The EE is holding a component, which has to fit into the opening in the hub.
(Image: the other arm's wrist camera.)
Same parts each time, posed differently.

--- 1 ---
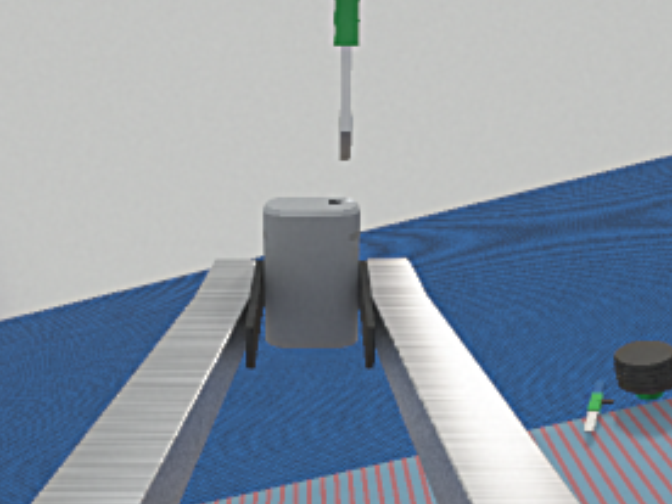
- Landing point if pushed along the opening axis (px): (344,203)
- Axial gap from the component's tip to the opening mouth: 10.5 mm

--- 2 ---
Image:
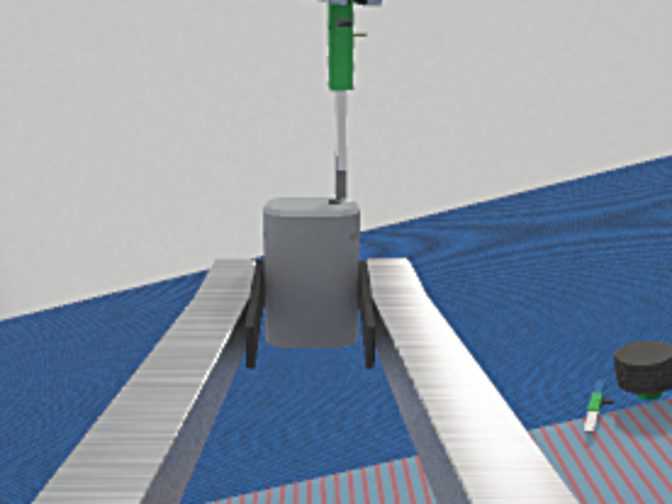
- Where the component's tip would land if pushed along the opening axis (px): (340,198)
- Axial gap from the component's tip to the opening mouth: 0.4 mm
